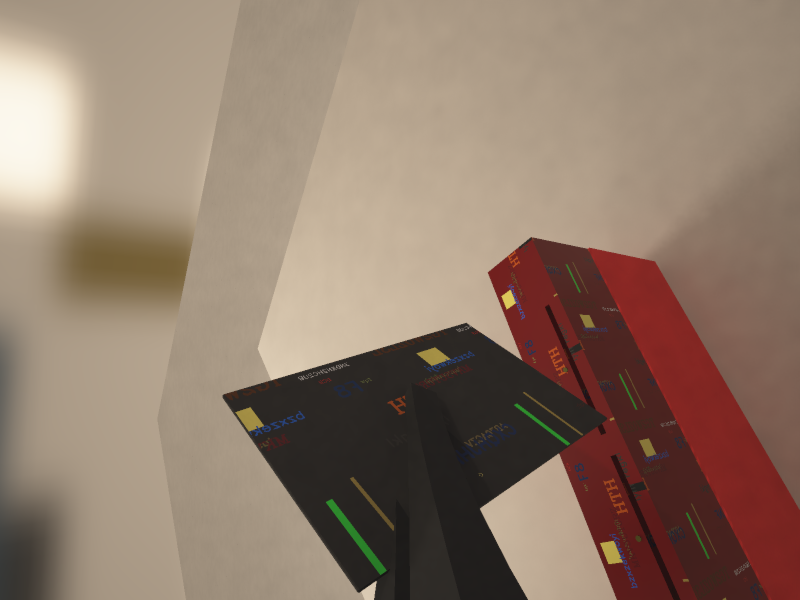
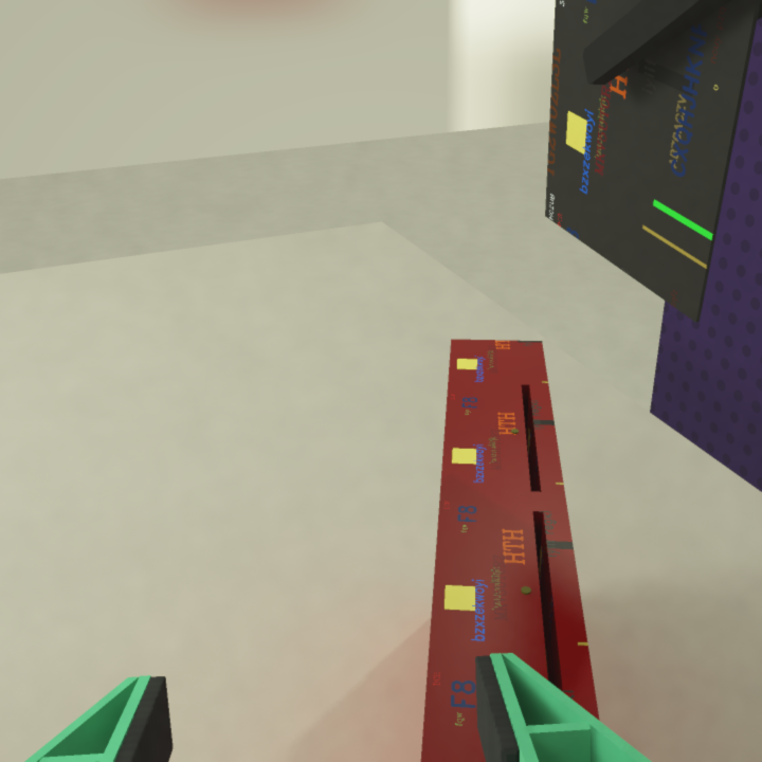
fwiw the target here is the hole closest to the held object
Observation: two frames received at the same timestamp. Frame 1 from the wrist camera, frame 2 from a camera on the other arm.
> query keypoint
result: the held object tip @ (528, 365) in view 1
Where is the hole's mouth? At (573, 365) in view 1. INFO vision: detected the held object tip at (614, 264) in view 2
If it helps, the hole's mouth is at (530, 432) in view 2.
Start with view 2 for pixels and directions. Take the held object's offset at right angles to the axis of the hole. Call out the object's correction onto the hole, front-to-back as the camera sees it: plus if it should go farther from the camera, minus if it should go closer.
+3.8 mm
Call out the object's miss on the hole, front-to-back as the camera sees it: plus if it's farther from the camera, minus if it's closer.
-3.8 mm
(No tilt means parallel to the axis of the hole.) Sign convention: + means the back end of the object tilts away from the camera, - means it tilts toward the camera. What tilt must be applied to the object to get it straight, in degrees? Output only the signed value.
+13.5
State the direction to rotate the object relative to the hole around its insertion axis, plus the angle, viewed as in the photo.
clockwise, 32.2°
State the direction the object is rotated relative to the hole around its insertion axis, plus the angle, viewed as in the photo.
counterclockwise, 32.2°
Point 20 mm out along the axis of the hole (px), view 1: (541, 367)
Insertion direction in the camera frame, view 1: [0.81, 0.06, 0.59]
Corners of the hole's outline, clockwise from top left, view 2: (521, 384), (529, 384), (541, 491), (530, 491)
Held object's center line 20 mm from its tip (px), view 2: (623, 186)
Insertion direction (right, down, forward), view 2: [0.02, 0.89, 0.45]
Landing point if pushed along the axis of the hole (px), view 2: (595, 446)
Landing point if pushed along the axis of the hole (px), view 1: (614, 362)
